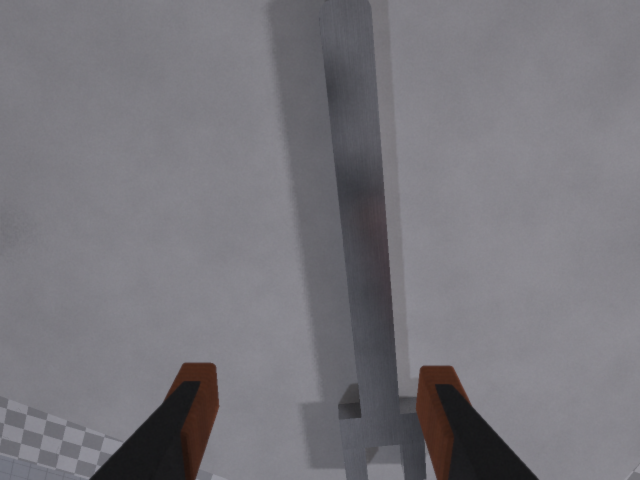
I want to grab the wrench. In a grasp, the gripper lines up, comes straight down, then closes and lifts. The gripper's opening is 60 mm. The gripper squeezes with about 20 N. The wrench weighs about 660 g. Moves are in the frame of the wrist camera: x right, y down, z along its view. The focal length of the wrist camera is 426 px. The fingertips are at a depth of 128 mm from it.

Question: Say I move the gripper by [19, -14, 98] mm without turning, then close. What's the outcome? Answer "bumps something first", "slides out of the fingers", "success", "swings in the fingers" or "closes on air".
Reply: success

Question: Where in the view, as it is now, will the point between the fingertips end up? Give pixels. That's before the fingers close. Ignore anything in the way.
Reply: [354, 297]

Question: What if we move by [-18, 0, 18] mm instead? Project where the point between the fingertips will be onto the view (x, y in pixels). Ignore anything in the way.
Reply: [265, 368]

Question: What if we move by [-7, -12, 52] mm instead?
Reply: [302, 315]

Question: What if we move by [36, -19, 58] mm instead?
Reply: [401, 298]

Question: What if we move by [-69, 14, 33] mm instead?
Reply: [135, 393]

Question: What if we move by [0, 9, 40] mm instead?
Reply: [319, 375]

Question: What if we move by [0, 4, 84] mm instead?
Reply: [318, 337]

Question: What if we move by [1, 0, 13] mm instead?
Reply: [319, 373]

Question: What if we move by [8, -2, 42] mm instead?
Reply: [337, 345]
